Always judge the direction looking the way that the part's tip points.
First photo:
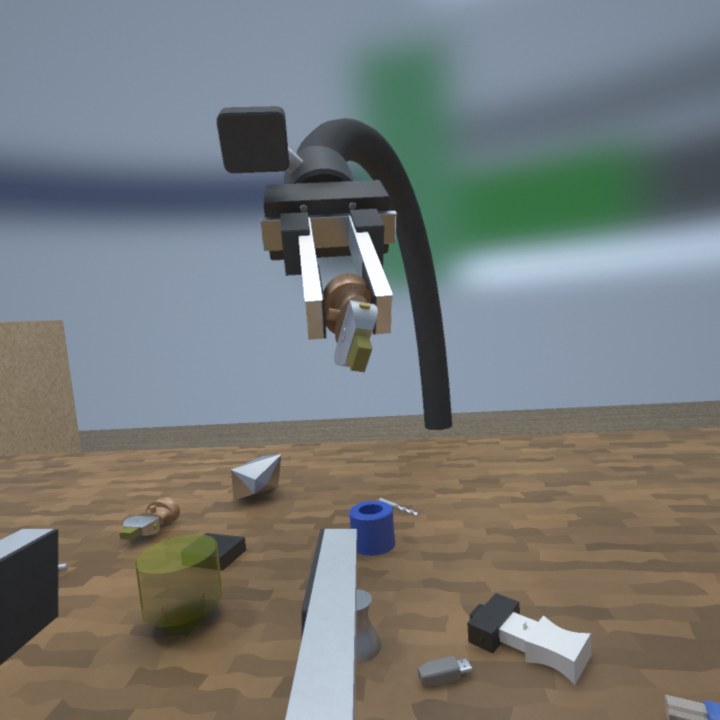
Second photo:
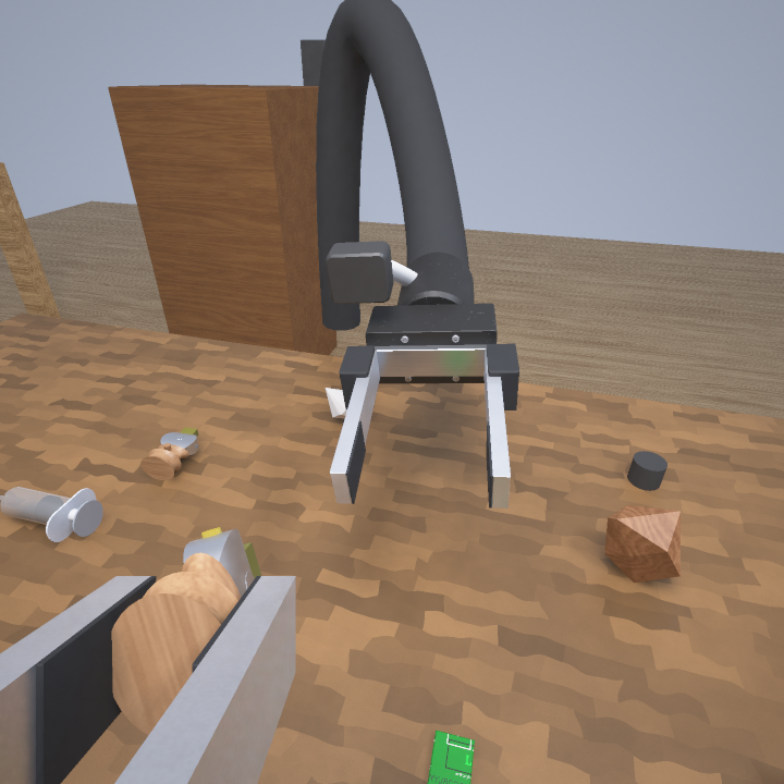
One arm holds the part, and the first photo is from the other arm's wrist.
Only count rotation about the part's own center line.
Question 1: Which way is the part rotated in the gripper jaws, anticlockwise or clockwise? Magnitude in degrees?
anticlockwise, 16 deg

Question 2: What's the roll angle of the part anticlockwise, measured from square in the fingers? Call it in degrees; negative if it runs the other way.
16
